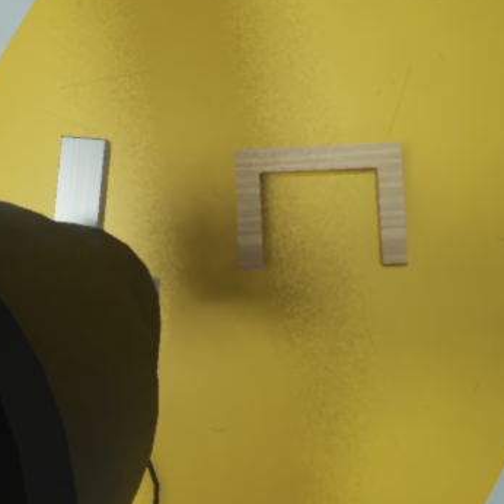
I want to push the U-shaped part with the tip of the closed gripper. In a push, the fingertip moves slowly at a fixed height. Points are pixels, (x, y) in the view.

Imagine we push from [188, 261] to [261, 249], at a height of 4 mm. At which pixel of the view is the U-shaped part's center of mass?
[318, 190]

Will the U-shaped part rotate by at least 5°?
Yes
